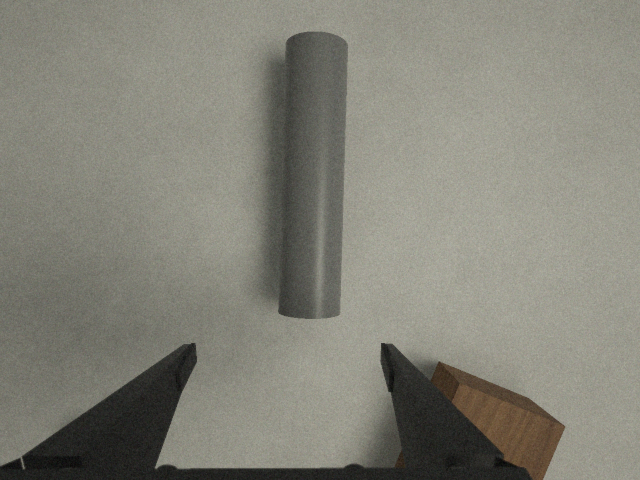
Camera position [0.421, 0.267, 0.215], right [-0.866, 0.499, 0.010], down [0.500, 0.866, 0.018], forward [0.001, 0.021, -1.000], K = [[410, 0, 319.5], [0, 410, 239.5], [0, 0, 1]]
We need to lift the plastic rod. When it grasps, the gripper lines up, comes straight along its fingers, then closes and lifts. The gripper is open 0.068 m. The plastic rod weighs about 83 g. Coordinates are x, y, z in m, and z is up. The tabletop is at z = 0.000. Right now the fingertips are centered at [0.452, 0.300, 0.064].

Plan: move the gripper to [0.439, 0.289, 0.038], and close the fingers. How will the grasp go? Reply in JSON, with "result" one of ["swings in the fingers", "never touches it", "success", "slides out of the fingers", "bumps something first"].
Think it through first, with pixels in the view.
Open fingertips: [227, 297] and [384, 297]
Their height above the table: 0.038 m
Way in: clear.
Between the pads: nothing. They close 0.007 m short of it.
Answer: {"result": "never touches it"}
